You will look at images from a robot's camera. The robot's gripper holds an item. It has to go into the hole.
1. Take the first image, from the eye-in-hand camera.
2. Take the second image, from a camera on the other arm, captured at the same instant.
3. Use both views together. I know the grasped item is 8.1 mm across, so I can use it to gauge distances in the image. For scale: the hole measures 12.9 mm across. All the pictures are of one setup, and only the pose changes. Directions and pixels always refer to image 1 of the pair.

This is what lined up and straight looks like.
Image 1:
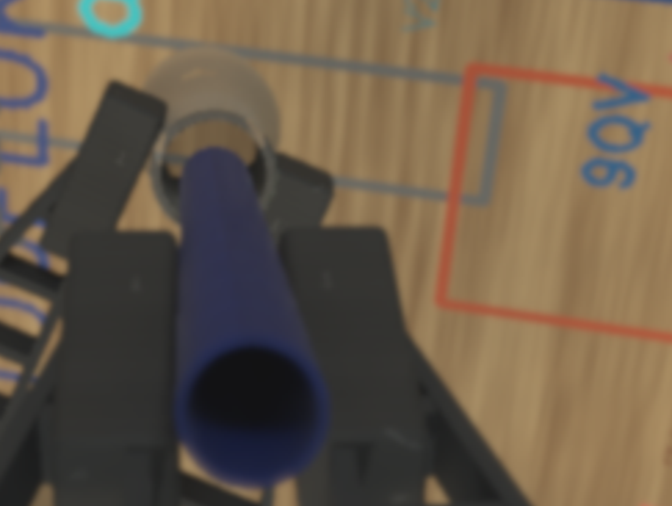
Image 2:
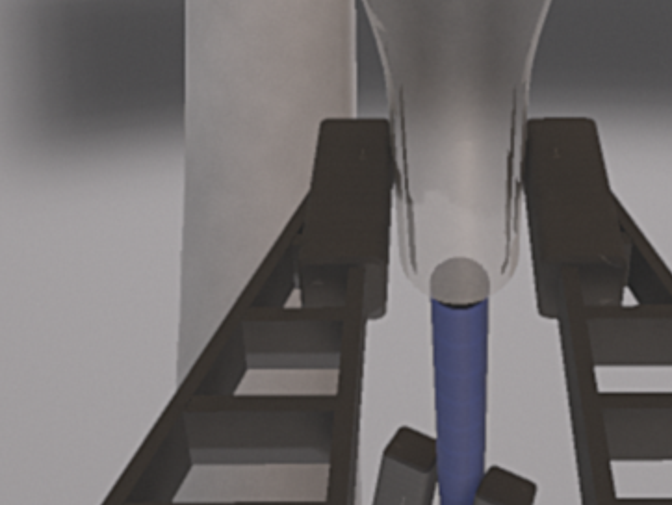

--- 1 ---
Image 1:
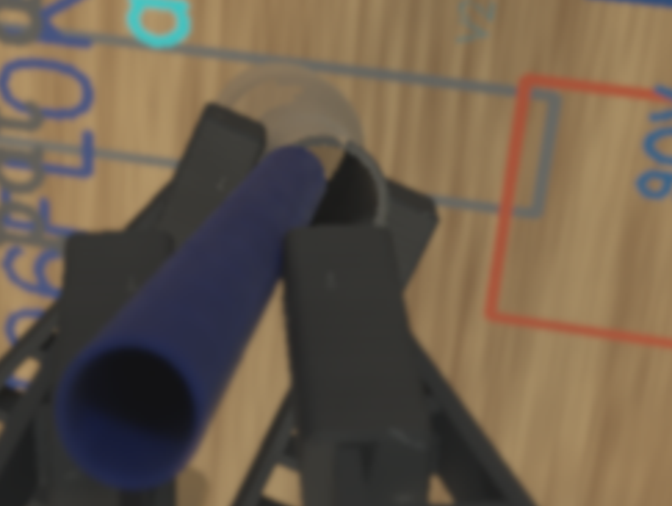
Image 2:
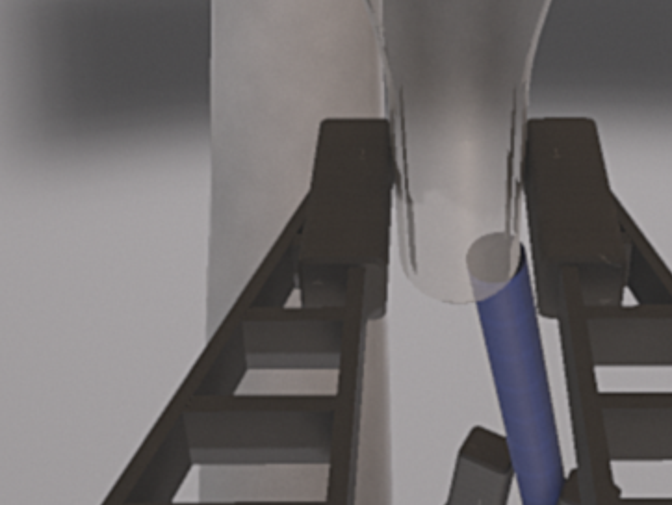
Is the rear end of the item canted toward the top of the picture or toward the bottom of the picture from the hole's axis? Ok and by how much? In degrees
0.2° down
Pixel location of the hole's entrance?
[324, 200]
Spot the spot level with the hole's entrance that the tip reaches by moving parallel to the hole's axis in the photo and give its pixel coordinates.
[289, 177]

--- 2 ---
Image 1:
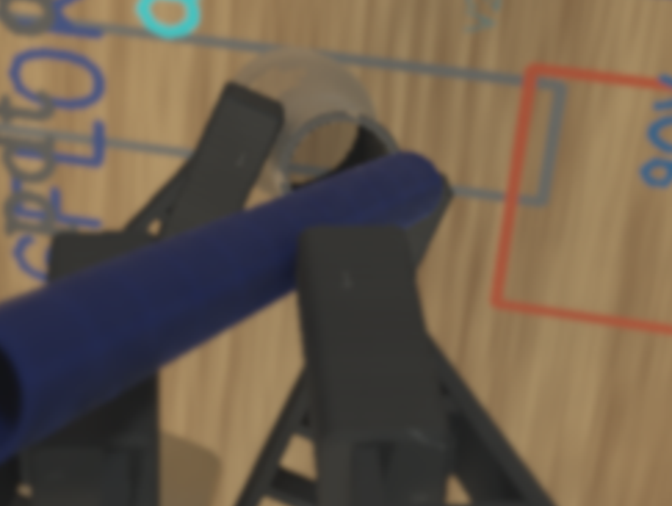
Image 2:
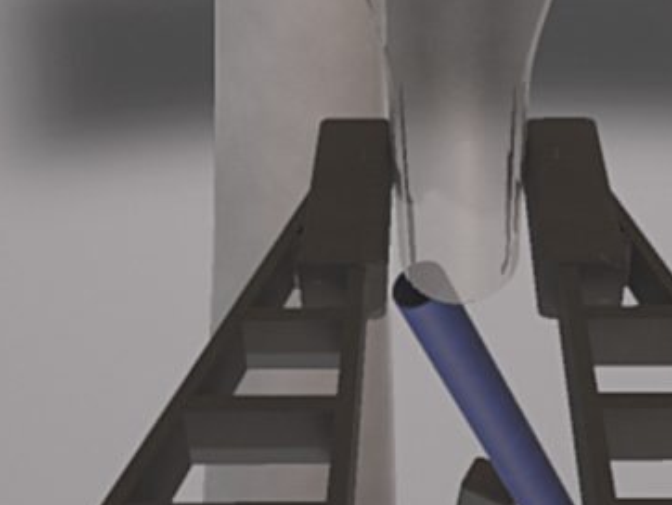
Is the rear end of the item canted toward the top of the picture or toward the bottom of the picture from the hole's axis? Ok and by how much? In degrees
0.1° up
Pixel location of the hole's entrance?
[342, 174]
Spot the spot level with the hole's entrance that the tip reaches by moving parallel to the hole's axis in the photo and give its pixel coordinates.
[393, 174]

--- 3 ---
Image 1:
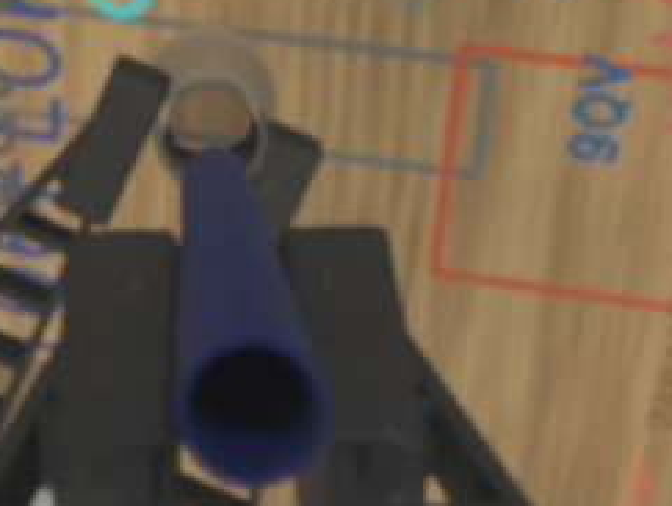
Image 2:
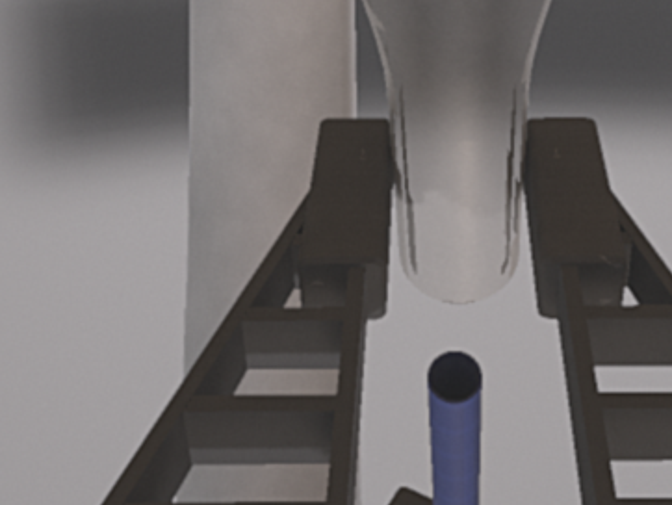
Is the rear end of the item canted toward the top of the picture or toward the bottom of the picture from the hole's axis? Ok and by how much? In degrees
0.6° up
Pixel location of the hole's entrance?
[211, 137]
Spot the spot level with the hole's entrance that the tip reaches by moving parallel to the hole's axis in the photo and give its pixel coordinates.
[212, 152]
